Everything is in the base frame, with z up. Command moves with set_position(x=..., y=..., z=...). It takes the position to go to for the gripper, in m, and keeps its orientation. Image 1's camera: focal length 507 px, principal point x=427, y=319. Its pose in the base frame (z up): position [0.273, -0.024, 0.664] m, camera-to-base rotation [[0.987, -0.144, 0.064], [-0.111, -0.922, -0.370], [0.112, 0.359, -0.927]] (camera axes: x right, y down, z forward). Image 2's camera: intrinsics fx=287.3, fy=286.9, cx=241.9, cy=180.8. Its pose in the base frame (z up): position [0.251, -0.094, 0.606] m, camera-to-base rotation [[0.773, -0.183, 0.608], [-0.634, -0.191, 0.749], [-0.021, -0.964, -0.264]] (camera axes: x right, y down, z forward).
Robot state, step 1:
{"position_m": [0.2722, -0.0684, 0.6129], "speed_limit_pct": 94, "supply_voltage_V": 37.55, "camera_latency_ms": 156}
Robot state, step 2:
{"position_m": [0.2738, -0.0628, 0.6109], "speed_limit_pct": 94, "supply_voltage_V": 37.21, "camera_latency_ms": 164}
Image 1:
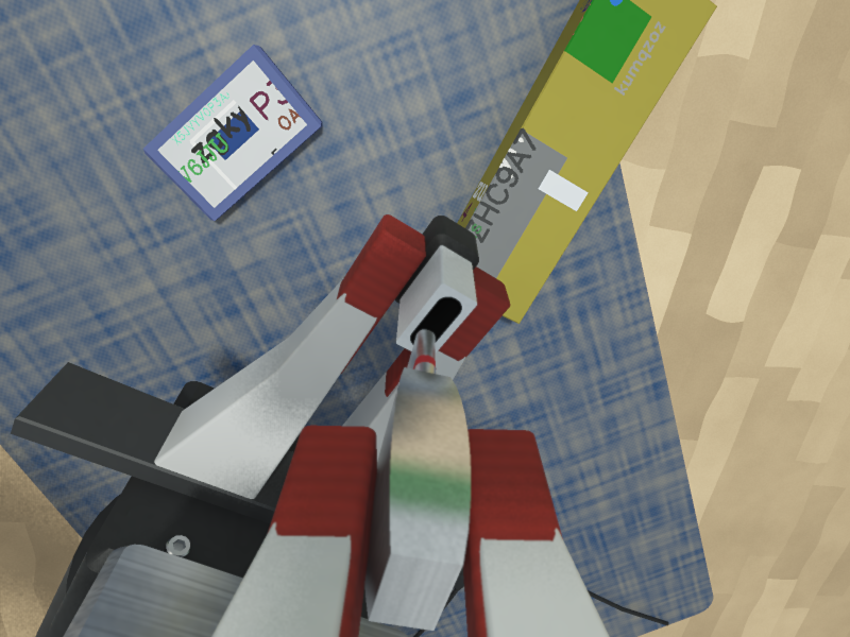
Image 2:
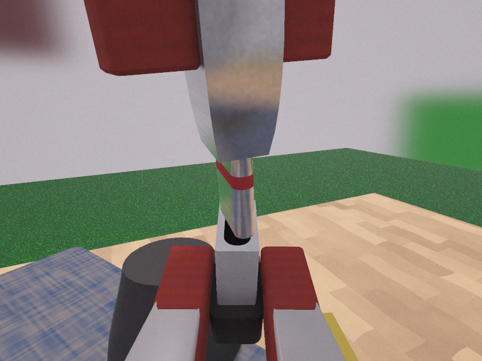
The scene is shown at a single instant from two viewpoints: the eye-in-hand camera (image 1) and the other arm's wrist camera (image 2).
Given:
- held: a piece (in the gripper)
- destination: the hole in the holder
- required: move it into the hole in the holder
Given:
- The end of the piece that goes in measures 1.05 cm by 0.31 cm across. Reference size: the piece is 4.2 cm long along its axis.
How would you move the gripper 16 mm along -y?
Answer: set_position(x=0.2738, y=-0.0788, z=0.6109)
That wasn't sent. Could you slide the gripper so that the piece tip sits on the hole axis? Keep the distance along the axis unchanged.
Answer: set_position(x=0.2766, y=-0.0595, z=0.6121)
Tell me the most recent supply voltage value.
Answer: 37.21 V
